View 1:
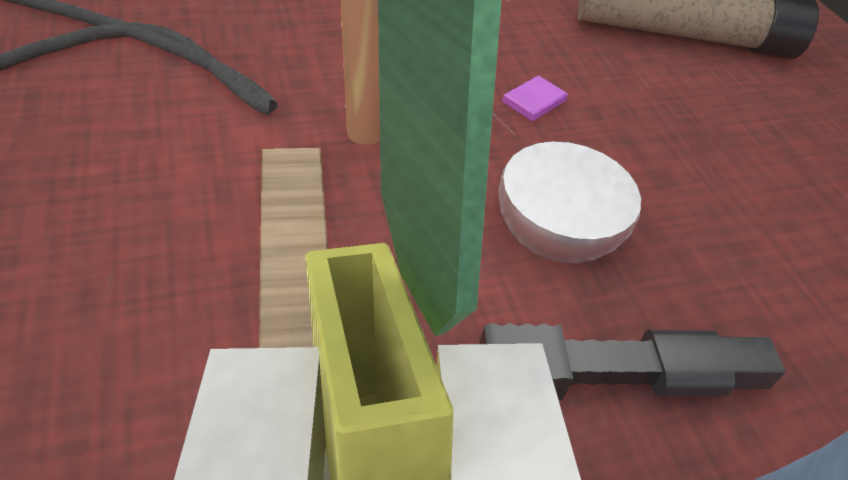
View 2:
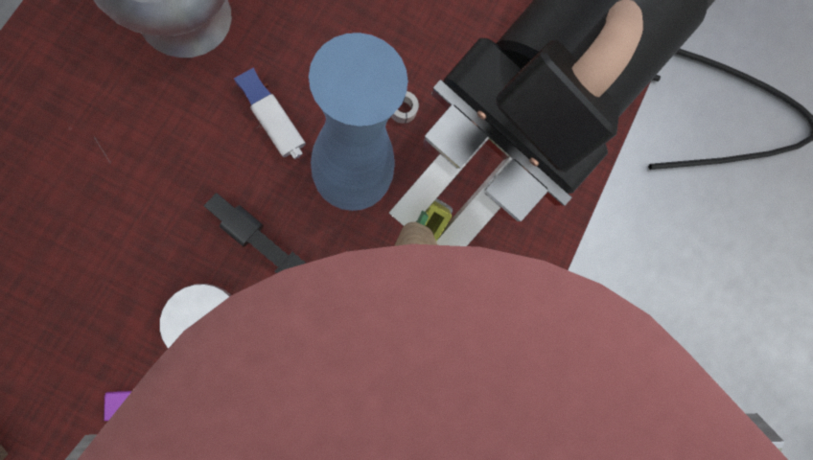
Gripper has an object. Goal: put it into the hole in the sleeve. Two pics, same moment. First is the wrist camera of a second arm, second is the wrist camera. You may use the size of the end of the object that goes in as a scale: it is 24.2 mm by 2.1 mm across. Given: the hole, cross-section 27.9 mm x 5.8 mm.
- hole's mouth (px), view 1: (367, 316)
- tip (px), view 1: (421, 303)
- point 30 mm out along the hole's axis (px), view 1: (356, 45)
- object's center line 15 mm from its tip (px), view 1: (424, 186)
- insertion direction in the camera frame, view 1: [-0.01, 0.88, 0.48]
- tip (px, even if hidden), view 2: (412, 233)
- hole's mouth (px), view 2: (424, 239)
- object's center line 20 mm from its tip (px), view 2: (413, 237)
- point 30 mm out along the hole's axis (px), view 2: (423, 251)
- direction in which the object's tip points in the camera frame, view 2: [0.01, -0.10, 0.99]
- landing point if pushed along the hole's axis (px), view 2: (412, 232)
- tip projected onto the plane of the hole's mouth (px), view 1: (421, 308)
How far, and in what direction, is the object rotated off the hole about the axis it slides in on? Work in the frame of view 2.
6.1 degrees counterclockwise
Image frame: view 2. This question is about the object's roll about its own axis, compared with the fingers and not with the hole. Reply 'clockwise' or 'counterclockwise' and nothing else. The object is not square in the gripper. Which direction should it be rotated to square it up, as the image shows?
counterclockwise
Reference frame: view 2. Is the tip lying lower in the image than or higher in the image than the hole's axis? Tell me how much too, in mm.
3.0 mm higher
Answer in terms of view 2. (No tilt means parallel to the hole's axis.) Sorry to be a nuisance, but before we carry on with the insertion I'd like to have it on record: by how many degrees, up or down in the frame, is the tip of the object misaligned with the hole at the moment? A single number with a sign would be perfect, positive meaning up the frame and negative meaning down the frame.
-3.2°
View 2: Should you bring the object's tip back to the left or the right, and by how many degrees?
The right, 2.0°
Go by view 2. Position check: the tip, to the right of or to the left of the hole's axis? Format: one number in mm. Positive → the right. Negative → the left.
-5.4
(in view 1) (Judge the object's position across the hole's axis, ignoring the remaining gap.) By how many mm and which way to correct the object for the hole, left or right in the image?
6.1 mm left
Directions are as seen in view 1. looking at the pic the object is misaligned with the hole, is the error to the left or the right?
to the right
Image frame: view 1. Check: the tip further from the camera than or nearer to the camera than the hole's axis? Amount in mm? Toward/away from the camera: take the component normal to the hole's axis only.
1.4 mm further
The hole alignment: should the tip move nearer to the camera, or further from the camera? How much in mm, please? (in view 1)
1.4 mm nearer
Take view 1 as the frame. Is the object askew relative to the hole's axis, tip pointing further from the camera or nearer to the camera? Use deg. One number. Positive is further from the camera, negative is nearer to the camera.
+3.7
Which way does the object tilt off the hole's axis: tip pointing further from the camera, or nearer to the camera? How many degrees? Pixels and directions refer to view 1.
3.7° further
